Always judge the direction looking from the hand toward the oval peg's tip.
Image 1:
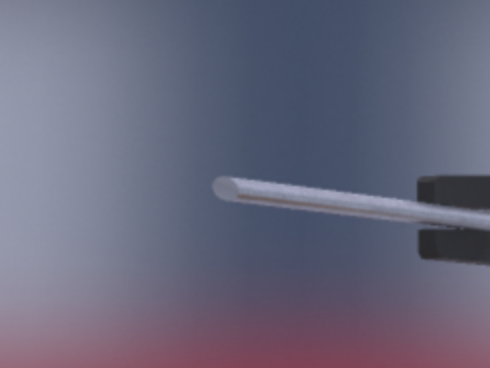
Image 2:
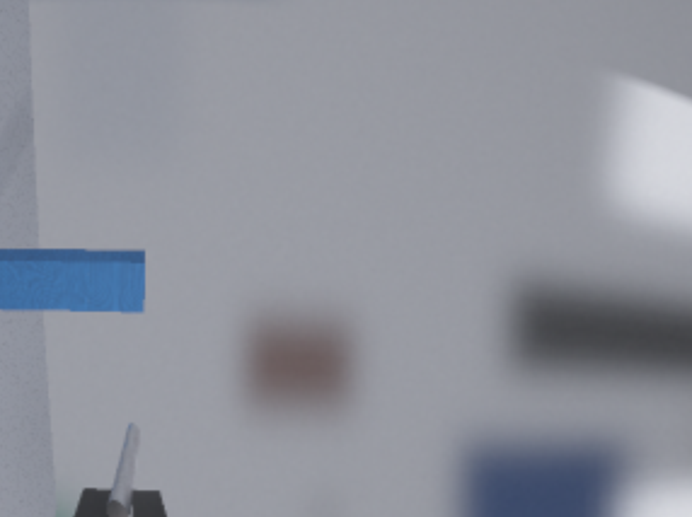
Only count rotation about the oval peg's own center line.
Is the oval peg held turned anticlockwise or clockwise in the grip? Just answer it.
Anticlockwise

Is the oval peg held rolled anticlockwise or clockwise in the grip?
Anticlockwise
